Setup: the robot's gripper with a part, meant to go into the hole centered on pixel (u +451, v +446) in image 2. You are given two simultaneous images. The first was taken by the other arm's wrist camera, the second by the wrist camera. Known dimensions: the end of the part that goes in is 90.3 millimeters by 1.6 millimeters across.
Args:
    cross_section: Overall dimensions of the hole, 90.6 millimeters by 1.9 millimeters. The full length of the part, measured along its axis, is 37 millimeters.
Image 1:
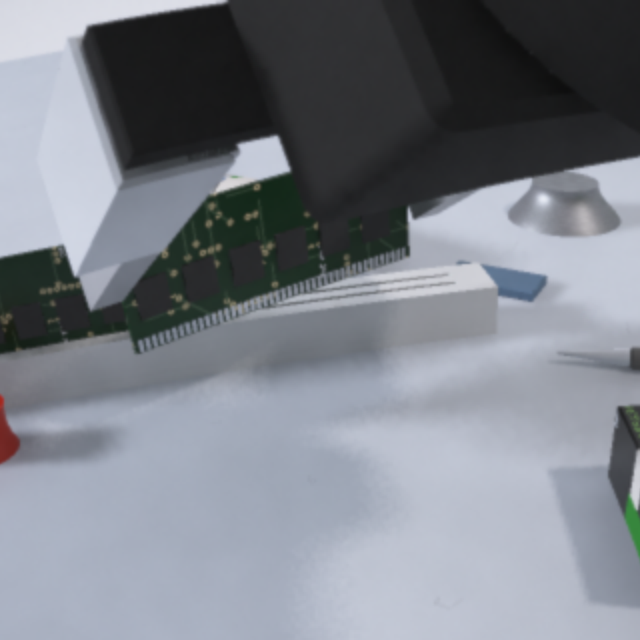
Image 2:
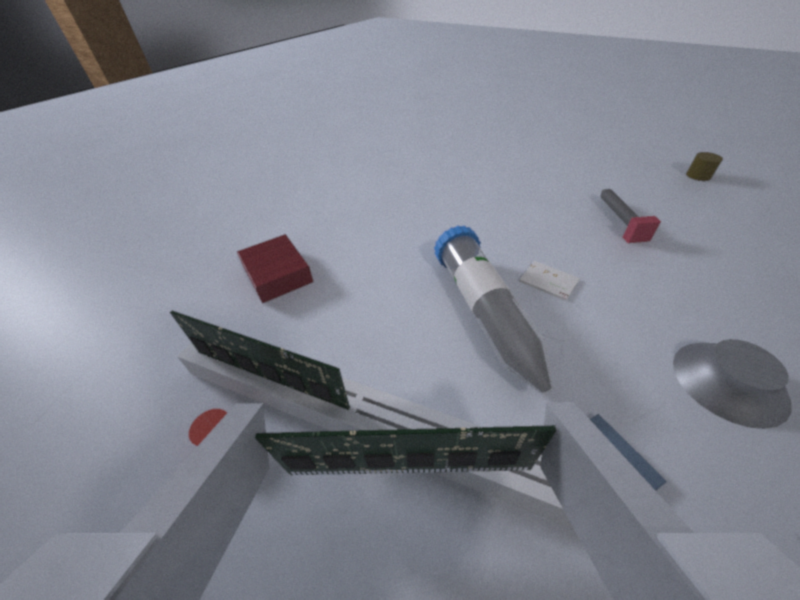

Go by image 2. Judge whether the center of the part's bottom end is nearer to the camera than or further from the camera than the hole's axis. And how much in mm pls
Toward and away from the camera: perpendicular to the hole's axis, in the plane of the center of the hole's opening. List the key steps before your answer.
Image 2: leading end at (408, 470), hole at (451, 446)
Image 1: leading end at (280, 300), hole at (315, 300)
Let g be the gap along the axis, d the offset away from image 2's camera, and s the offset to the right in image 2
s ≈ -16.5 mm
In image 2 it looks -11.8 mm out along the axis: 0.39 g + 0.91 d + 0.12 s = -11.8
In image 1 it looks 0.9 mm out along the axis: 0.91 g + 0.4 d + 0.15 s = 0.9
Solving: g = 10.4 mm, d = -15.3 mm
Answer: Nearer, 15.3 mm
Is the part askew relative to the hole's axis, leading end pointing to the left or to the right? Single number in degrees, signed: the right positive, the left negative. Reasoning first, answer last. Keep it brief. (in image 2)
Leading end at (408, 470)
30 mm back along its center line: (403, 440)
If it were straight, that would be at (406, 436)
The difference has a component of 2.0 px to the left
At about 3.16 px/mm, that's 2.0 / 3.16 = 0.6 mm
Its rear end leans asin(0.6 / 30) = 1° that way, so its leading end points to the right
Answer: 1
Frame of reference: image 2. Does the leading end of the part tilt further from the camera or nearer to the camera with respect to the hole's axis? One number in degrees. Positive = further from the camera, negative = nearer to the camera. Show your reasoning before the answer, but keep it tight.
If it were straight, the part would be seen about 19° from end-on
It's seen about 17° from end-on
Its rear end leans 19 - 17 = 2° nearer to the camera, so its leading end points further from the camera
Answer: 2
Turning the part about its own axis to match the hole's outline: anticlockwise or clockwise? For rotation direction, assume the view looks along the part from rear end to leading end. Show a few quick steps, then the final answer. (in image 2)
Across its leading end, its midline runs from (296, 473) to (524, 468)
Matched to the hole, that would run from (311, 430) to (525, 518)
So it's rolled about 22° anticlockwise
Answer: Clockwise
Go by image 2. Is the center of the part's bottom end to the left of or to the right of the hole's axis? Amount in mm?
Left, 16.5 mm
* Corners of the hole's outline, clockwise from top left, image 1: (178, 319), (448, 281), (450, 284), (178, 322)
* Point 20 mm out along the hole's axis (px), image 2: (455, 425)
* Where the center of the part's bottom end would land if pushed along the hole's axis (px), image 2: (408, 480)
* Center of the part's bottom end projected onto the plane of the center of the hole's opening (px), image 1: (284, 332)
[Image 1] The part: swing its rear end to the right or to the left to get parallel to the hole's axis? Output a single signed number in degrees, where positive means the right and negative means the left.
0
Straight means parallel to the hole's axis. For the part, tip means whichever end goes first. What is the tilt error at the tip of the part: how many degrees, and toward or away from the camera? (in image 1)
3° away from the camera
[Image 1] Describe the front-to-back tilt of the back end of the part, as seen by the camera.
Leaning toward the camera
